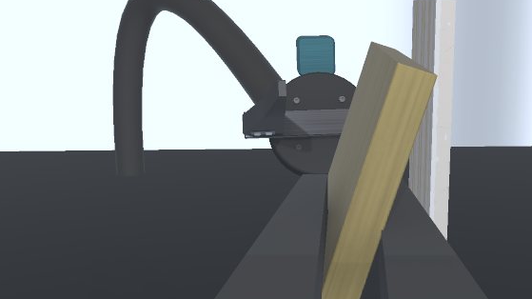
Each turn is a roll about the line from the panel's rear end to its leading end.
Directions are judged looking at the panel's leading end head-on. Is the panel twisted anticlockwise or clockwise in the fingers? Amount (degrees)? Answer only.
18° anticlockwise

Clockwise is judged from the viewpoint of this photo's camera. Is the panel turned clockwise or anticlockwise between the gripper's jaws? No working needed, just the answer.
clockwise
